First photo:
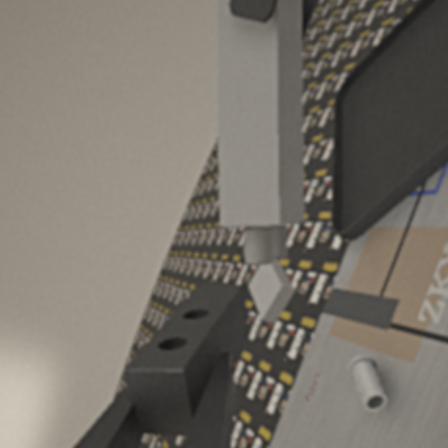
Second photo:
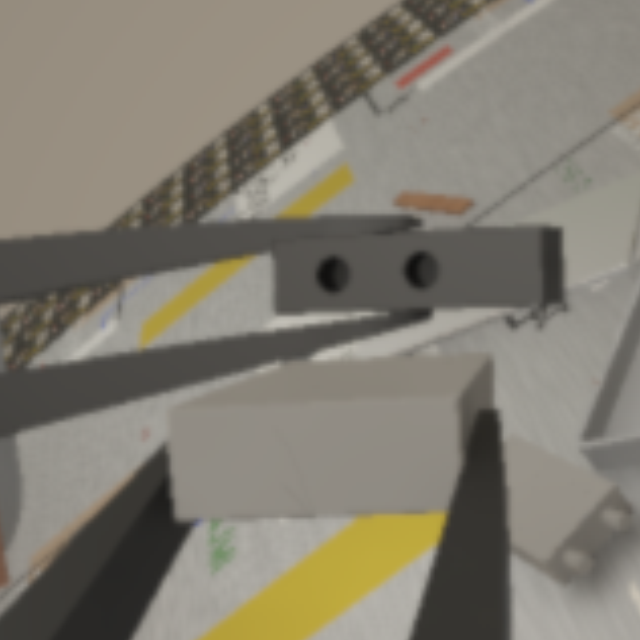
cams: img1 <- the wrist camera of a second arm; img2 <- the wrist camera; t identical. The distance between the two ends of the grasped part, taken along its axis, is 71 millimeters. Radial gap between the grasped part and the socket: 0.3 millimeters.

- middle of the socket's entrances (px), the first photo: [184, 328]
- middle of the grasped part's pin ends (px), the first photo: [267, 260]
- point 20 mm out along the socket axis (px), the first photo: [171, 245]
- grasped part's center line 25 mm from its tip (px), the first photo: [265, 151]
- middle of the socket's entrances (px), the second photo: [376, 272]
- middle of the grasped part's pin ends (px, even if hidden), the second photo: [399, 390]
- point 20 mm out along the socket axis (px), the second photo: [331, 273]
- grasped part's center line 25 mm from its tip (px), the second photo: [376, 408]
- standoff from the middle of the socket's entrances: 13.0 mm
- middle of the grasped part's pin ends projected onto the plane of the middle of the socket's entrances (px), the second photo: [425, 382]
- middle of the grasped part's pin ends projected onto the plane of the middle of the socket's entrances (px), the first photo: [272, 313]
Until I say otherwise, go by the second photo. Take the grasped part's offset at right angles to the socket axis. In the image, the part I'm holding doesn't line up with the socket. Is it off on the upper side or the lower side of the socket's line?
lower
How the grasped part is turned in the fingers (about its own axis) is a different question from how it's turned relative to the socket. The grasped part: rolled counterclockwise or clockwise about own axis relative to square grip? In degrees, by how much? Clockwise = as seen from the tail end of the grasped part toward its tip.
0.0 degrees
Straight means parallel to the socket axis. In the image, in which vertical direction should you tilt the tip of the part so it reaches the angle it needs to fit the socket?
Down
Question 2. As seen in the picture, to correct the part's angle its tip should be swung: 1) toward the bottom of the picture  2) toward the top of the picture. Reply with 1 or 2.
1
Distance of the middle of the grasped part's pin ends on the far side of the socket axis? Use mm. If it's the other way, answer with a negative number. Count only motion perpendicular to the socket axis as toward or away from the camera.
-6.3
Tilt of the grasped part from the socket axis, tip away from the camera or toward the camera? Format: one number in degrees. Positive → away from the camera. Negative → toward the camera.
12.5
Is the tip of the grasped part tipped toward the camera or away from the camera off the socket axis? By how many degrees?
12.5 degrees away
